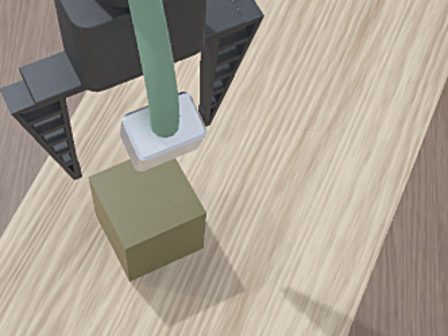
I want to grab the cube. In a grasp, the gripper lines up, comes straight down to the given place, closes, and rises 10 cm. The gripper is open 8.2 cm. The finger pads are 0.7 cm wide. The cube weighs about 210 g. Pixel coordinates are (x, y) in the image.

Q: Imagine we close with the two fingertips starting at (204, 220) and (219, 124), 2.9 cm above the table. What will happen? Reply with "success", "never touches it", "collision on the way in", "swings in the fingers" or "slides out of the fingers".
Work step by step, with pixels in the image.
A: Way in: a finger hits the cube at (201, 203).
Answer: collision on the way in
